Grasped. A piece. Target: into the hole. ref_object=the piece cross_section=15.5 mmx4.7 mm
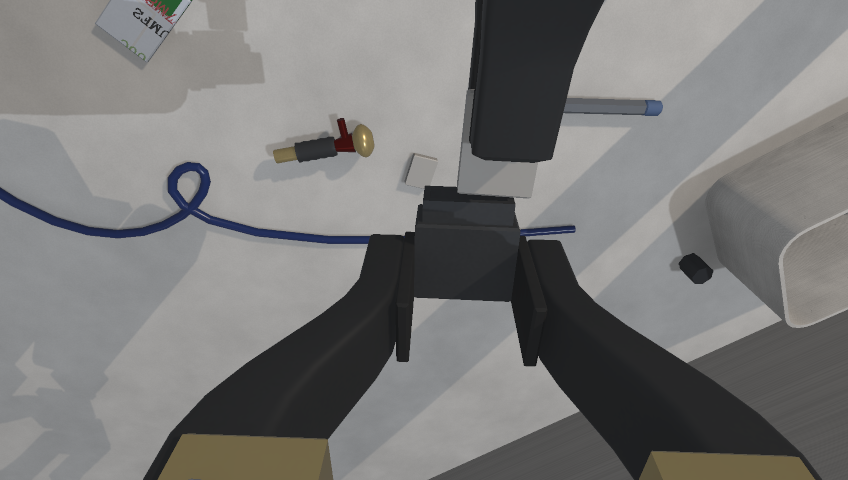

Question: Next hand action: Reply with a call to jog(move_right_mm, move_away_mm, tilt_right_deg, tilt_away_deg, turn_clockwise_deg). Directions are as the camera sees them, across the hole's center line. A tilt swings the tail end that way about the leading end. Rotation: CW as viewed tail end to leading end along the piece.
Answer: jog(-5.2, -0.9, -2, 0, 1)

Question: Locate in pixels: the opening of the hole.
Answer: [468, 194]

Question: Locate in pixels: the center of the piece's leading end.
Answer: [493, 192]

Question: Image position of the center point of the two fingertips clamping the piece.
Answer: [503, 134]

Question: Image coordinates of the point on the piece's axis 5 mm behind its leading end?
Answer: [496, 170]

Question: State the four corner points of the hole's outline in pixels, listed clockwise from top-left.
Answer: [430, 188], [505, 191], [507, 201], [430, 198]

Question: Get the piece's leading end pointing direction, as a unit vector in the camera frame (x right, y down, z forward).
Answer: [-0.07, 0.87, 0.49]

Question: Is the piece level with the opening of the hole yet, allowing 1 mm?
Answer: Yes

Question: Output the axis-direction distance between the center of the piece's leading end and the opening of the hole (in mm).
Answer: 0.5

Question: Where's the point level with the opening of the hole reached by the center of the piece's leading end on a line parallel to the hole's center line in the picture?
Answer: [492, 194]

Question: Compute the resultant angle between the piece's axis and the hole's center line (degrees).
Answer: 3
